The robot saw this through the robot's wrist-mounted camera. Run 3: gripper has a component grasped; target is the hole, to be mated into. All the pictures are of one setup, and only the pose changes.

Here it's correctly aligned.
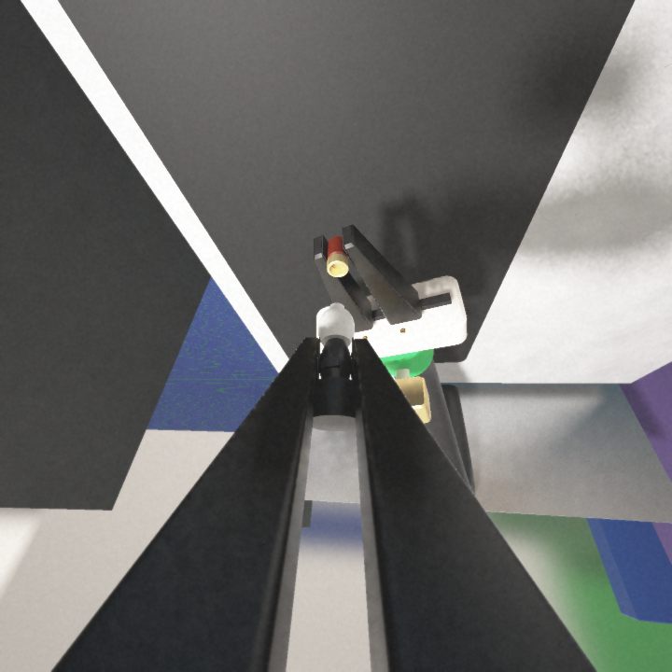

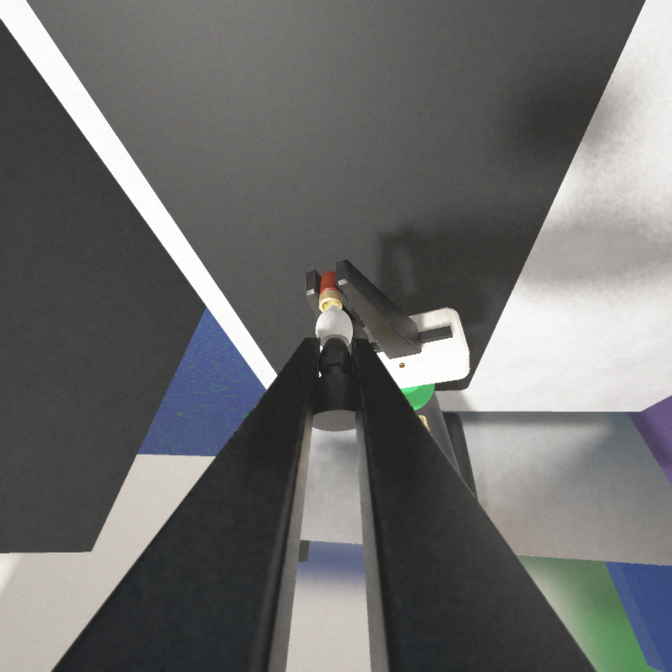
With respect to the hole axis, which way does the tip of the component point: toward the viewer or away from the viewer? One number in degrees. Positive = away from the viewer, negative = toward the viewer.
0
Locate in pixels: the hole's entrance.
(330, 307)
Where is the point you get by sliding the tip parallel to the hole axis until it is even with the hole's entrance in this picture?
(333, 305)

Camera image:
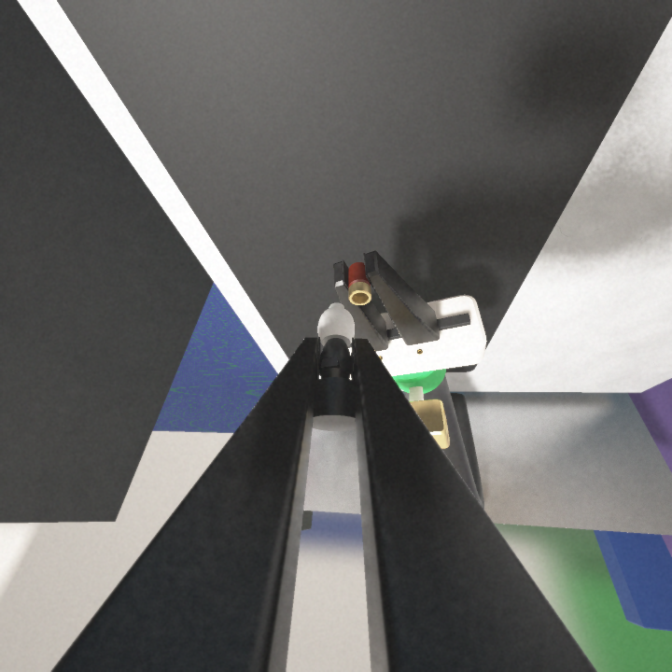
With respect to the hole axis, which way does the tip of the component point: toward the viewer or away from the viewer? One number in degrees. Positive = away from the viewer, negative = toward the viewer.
0
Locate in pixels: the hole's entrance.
(360, 298)
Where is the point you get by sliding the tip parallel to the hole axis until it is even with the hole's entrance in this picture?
(337, 293)

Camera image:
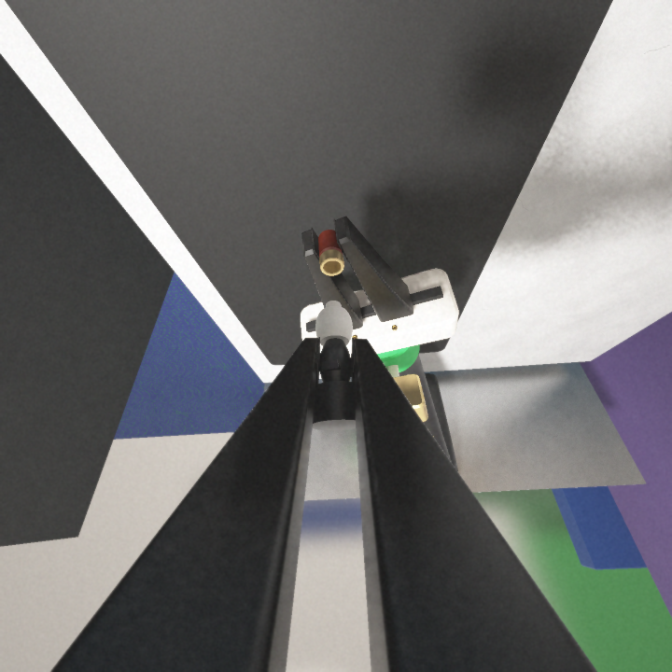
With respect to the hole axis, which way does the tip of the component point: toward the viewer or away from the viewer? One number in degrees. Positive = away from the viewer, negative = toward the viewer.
-3
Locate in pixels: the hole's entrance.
(332, 267)
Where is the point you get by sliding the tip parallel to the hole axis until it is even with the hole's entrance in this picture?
(330, 280)

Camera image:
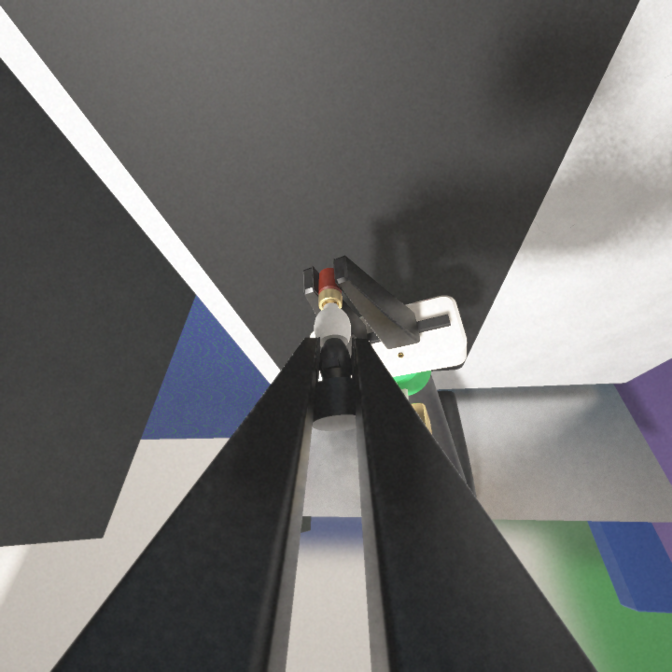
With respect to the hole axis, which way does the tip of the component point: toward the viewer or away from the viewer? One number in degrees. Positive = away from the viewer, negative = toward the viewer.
0
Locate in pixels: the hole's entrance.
(330, 305)
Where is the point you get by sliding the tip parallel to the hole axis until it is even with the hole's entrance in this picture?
(330, 304)

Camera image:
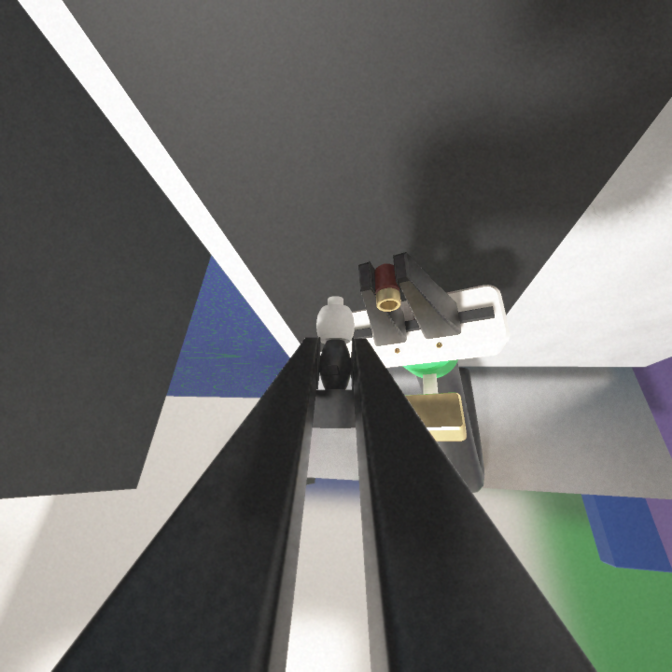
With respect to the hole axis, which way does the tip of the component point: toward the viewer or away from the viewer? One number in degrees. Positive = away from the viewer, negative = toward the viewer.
-10
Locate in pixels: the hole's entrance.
(388, 305)
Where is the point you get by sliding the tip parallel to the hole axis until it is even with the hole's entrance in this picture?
(335, 297)

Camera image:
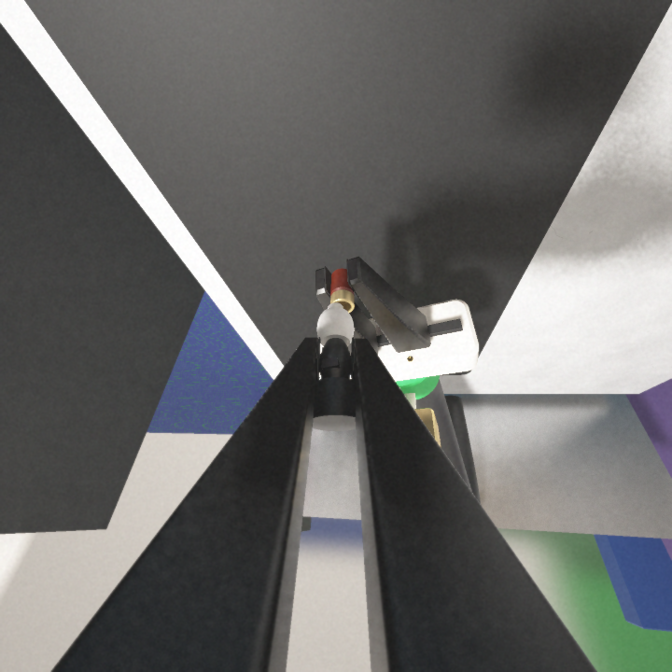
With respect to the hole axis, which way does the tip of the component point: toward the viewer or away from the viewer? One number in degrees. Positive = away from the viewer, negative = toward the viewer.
0
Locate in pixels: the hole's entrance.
(342, 307)
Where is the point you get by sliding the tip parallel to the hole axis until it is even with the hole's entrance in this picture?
(335, 307)

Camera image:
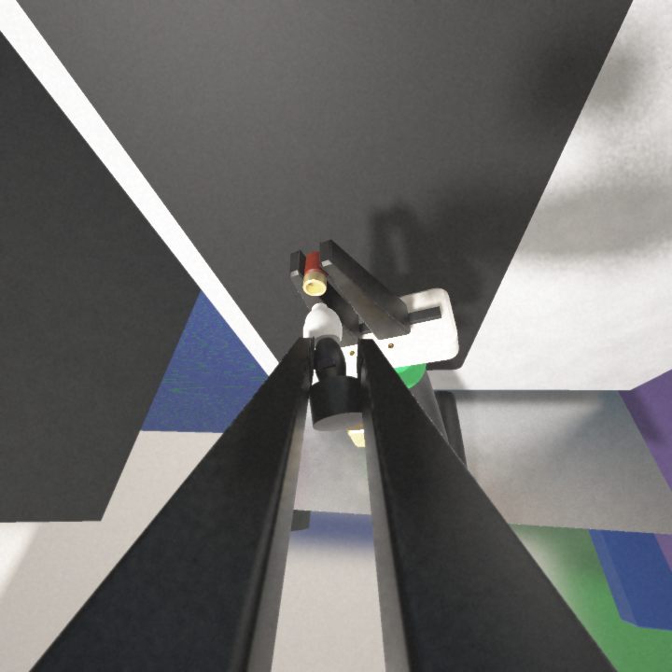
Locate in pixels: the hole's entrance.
(314, 288)
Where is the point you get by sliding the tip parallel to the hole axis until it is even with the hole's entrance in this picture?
(320, 291)
